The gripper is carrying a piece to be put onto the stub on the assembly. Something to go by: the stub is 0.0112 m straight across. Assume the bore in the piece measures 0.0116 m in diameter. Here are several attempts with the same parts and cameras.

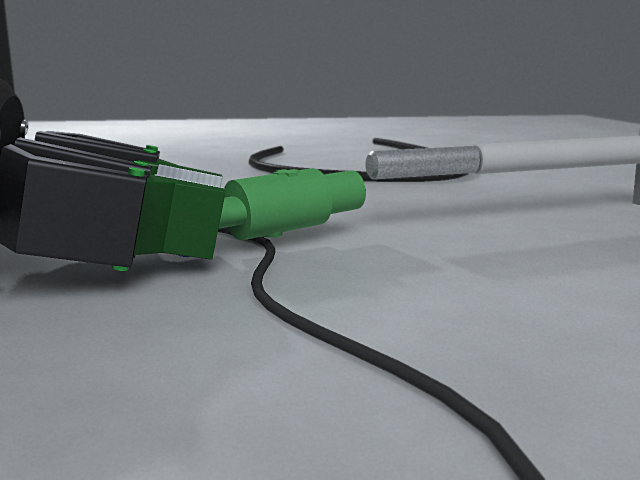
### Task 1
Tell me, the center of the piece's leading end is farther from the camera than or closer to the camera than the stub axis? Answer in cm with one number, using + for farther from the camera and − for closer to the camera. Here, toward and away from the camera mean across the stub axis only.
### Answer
0.2
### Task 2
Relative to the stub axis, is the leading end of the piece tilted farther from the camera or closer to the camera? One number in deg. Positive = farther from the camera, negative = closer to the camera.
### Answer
15
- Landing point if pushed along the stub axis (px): (369, 188)

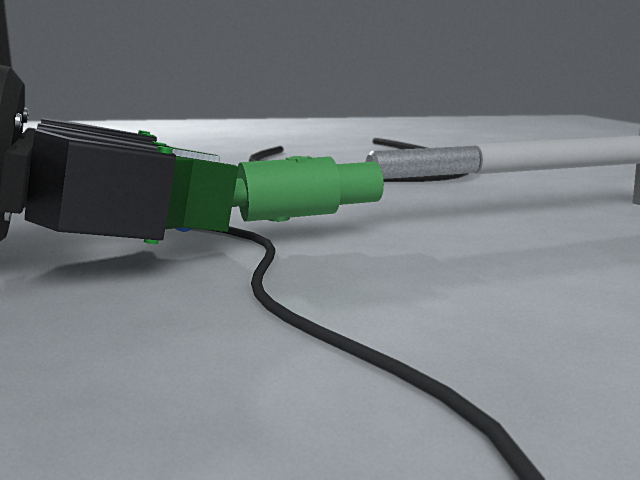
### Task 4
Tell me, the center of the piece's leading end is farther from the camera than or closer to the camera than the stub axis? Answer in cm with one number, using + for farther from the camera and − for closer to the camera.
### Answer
-0.7
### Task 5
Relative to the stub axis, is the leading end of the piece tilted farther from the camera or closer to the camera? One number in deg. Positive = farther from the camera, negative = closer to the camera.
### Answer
-2
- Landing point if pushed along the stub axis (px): (377, 181)

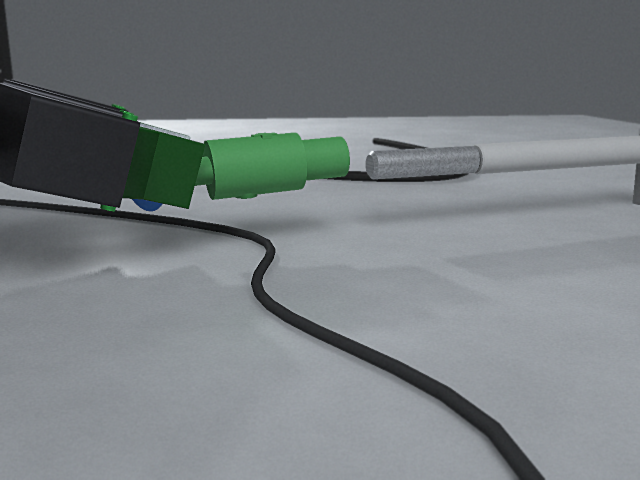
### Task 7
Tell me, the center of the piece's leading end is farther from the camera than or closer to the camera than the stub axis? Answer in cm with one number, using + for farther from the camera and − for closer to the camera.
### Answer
-0.1
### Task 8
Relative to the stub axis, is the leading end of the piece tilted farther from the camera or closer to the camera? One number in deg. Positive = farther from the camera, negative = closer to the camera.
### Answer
1
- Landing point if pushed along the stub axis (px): (369, 154)

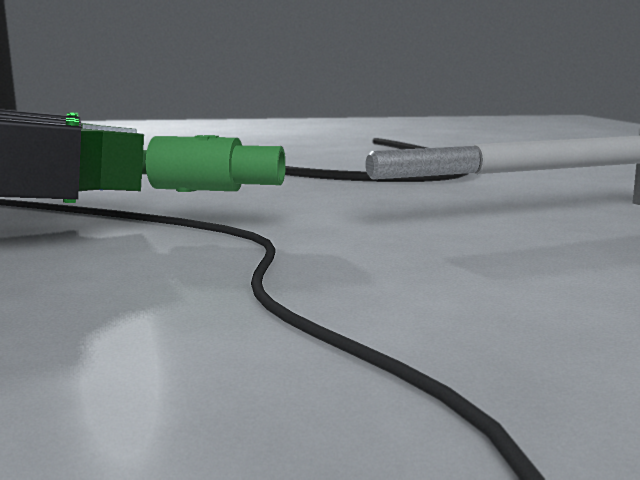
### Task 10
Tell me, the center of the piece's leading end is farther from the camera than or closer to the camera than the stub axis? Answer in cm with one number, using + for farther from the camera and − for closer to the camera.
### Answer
1.3
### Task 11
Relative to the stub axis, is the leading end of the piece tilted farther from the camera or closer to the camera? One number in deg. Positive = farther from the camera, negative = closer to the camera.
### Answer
-29
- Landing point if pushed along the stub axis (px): (356, 161)

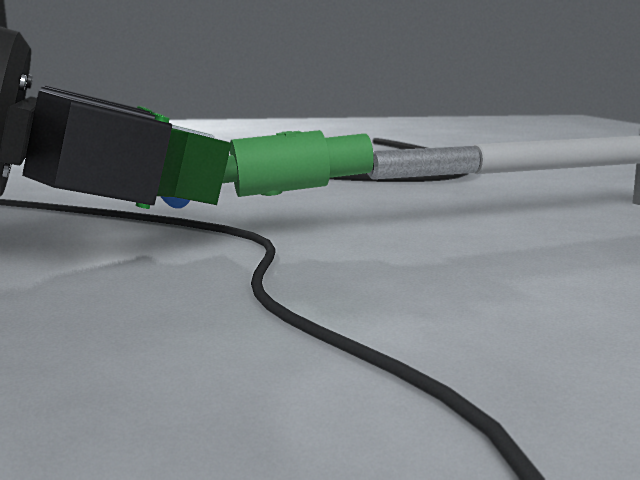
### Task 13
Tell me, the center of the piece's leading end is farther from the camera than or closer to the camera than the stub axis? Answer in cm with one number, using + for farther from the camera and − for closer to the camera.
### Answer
-0.1
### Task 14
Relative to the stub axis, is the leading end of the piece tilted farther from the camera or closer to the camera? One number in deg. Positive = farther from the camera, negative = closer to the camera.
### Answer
-6
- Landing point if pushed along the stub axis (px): (369, 152)

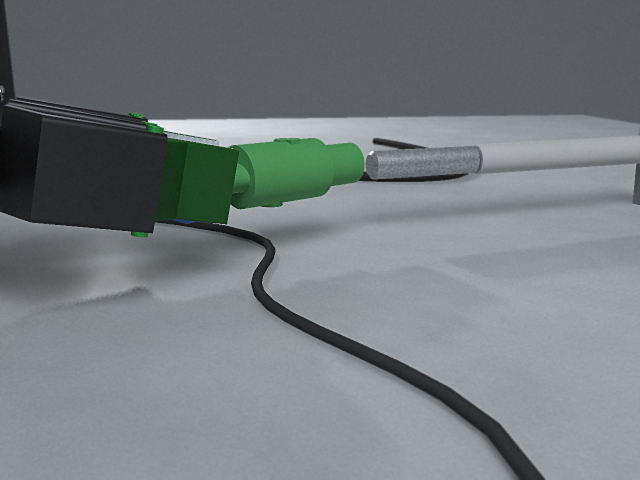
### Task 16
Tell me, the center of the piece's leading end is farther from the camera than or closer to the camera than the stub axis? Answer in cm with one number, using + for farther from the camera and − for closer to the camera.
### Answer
-0.4
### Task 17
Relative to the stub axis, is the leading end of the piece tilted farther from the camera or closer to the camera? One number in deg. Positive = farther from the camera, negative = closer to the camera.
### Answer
21
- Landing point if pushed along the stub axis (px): (373, 161)

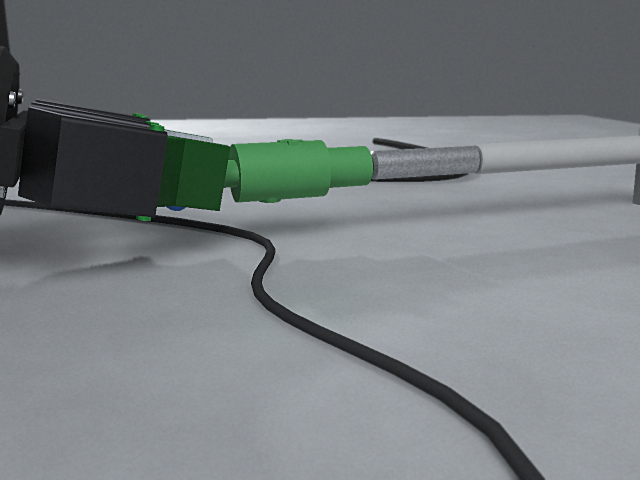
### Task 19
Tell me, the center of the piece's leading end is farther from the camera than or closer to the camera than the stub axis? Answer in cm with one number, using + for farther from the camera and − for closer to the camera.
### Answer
0.0
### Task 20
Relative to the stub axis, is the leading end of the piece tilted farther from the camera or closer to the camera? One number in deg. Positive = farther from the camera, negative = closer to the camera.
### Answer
0
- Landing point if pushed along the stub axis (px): (369, 165)
